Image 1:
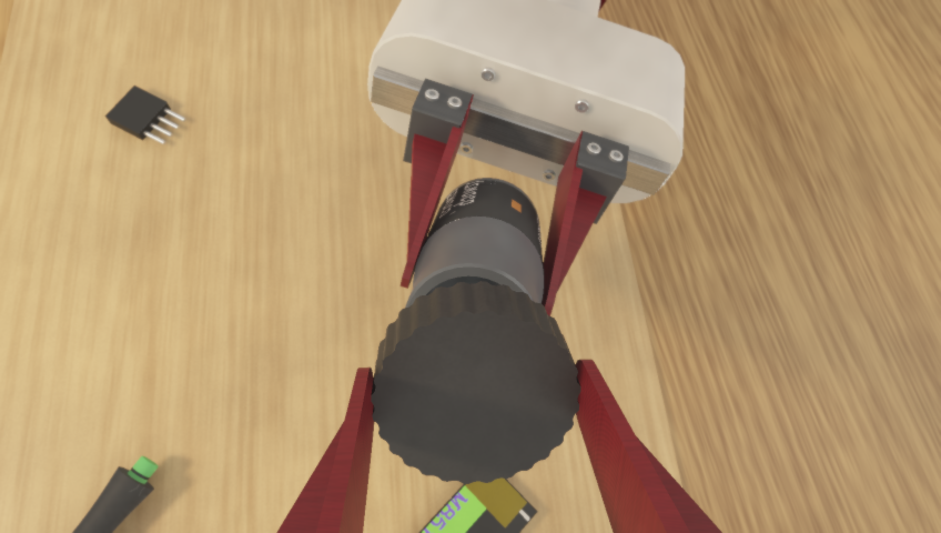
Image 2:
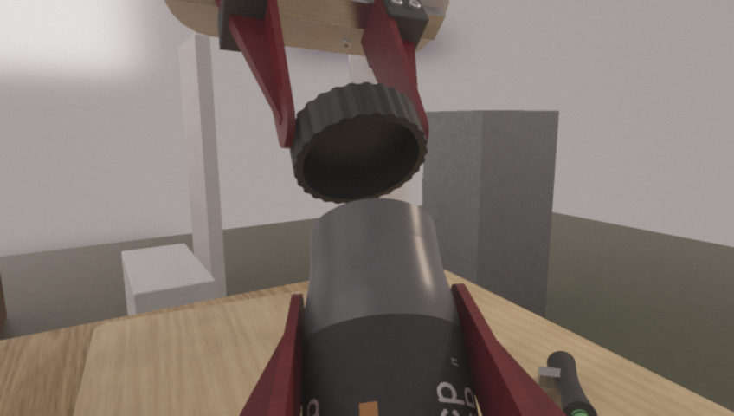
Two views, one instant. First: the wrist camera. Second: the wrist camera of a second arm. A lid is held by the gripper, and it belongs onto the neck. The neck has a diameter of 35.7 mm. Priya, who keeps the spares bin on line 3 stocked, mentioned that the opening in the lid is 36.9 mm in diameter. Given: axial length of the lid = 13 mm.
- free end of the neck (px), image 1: x=470, y=327
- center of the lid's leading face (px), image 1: x=472, y=367
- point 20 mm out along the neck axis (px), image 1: x=463, y=370
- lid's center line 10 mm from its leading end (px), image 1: x=476, y=395
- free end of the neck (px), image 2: x=372, y=233
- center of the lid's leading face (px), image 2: x=362, y=163
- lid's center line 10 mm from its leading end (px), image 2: x=355, y=139
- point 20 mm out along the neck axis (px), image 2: x=366, y=179
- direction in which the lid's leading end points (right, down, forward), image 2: [0.22, 0.81, -0.54]
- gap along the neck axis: 23.5 mm
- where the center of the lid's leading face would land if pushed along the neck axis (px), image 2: x=367, y=227
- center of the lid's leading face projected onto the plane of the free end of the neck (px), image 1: x=479, y=317
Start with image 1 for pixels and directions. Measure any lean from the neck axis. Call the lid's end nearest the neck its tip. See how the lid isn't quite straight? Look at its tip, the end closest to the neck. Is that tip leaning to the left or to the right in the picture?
Left
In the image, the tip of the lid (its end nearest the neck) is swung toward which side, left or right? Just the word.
left
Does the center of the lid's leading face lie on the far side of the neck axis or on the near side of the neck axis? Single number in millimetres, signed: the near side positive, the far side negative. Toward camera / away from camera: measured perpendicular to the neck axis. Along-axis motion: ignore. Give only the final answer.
3.3
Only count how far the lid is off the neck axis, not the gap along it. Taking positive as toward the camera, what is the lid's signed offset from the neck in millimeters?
+3.3 mm
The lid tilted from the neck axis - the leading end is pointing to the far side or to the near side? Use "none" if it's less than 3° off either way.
none
